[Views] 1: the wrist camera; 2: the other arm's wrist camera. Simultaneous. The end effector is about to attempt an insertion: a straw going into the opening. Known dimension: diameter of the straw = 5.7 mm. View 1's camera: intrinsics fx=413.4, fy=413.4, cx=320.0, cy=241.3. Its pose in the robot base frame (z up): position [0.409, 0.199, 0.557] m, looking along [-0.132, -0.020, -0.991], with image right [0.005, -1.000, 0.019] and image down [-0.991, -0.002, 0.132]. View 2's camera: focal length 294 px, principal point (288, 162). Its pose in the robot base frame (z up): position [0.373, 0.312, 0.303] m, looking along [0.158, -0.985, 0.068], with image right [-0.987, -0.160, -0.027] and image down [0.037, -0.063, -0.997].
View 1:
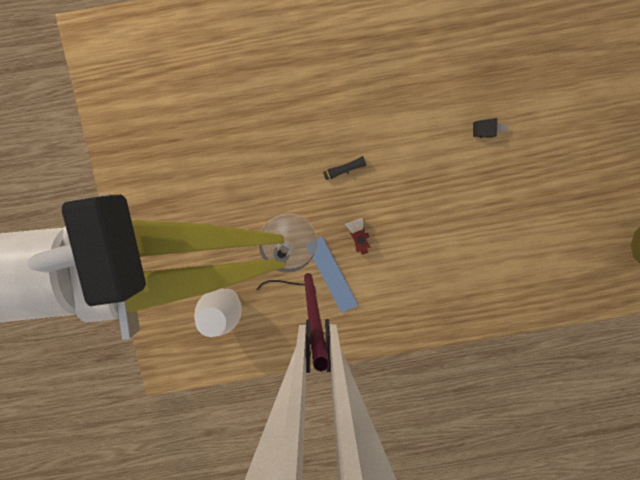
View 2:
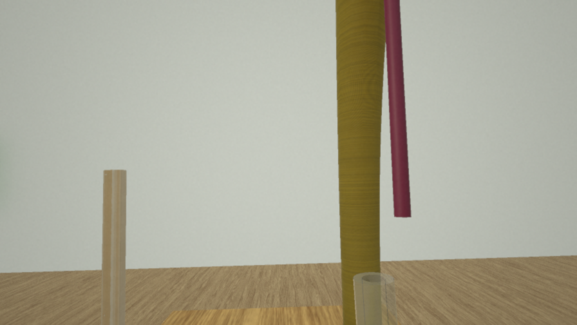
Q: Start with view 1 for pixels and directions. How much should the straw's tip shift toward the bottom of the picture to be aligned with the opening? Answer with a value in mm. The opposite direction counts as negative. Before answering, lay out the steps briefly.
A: Tip at (308, 277), opening at (281, 253)
Gap along the axis ≈ 15.3 mm
Pushed straight in, it lands at (308, 272)
Its miss has a component of 19.2 px toward the bottom of the picture
Scale that way ≈ 1.42 px/mm
Offset = 19.2 / 1.42 = 13.5 mm
Answer: -13.5

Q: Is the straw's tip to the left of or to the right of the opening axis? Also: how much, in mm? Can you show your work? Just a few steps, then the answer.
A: Tip at (308, 277), opening at (281, 253)
Gap along the axis ≈ 15.3 mm
Pushed straight in, it lands at (308, 272)
Its miss has a component of 26.5 px to the right
Scale that way ≈ 1.44 px/mm
Offset = 26.5 / 1.44 = 18.4 mm
Answer: right, 18.4 mm

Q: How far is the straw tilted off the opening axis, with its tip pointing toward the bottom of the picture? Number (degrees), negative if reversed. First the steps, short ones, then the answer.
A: Tip at (308, 277)
50 mm back along its center line: (311, 298)
If it were straight, that would be at (306, 294)
The difference has a component of 3.5 px toward the bottom of the picture
At about 1.81 px/mm, that's 3.5 / 1.81 = 1.9 mm
Its tail end leans asin(1.9 / 50) = 2° that way, so its tip points toward the top of the picture
Answer: -2

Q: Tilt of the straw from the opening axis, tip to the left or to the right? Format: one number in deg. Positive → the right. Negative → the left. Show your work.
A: Tip at (308, 277)
50 mm back along its center line: (311, 298)
If it were straight, that would be at (306, 294)
The difference has a component of 4.5 px to the right
At about 1.85 px/mm, that's 4.5 / 1.85 = 2.4 mm
Its tail end leans asin(2.4 / 50) = 3° that way, so its tip points to the left
Answer: -3
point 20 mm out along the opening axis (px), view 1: (279, 258)
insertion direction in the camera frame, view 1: [-0.02, -0.11, 0.99]
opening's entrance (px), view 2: (373, 278)
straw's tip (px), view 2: (402, 216)
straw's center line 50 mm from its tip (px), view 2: (395, 80)
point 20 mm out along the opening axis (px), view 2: (368, 210)
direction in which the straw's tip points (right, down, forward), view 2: [0.01, 0.99, -0.11]
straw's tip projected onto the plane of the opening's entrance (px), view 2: (406, 260)
